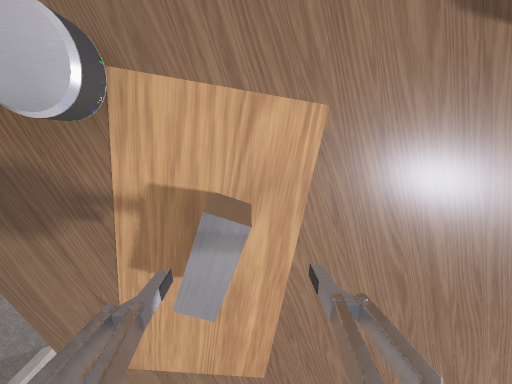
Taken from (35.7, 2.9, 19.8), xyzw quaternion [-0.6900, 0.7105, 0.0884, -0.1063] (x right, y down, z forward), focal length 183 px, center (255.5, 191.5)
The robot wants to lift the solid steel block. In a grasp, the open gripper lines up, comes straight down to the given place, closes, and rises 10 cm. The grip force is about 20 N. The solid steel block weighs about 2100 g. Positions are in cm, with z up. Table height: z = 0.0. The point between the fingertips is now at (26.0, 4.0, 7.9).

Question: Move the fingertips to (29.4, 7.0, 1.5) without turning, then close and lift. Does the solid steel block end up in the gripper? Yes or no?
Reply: No
